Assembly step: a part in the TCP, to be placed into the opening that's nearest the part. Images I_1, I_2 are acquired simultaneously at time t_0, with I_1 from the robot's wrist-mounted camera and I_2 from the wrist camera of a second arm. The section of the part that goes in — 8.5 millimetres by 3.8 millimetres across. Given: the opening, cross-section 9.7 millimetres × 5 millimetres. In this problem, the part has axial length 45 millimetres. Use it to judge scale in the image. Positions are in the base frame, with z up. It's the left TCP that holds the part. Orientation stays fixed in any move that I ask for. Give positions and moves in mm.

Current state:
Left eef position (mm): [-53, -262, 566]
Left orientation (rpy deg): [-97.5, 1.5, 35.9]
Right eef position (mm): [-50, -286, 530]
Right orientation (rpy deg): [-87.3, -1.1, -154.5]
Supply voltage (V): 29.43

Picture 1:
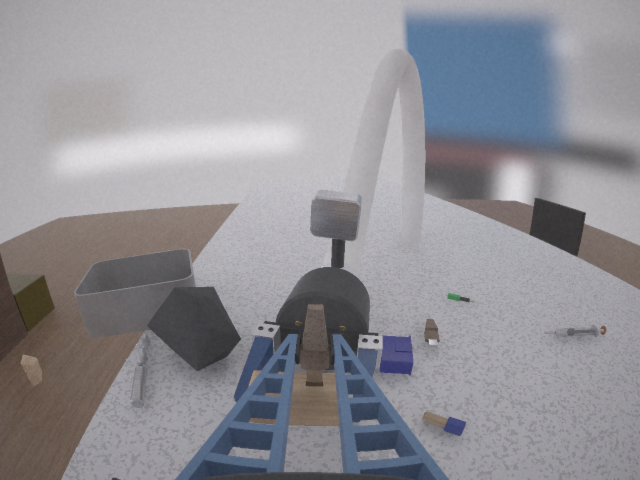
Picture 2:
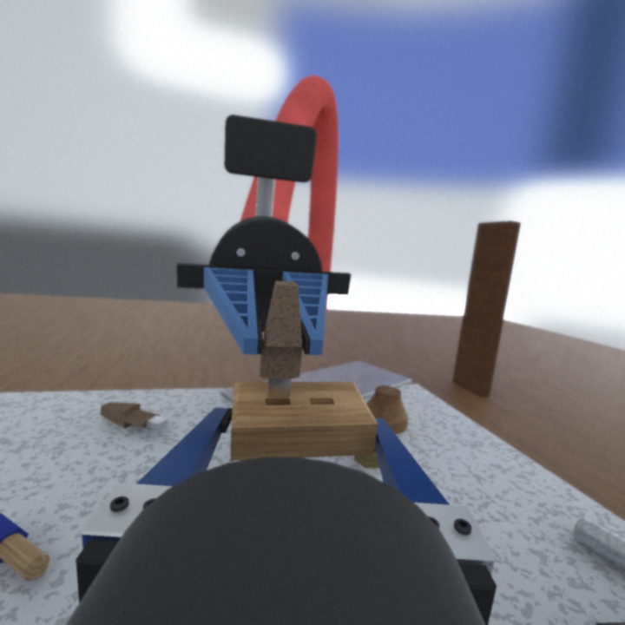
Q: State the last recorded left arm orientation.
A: [-97.5, 1.5, 35.9]
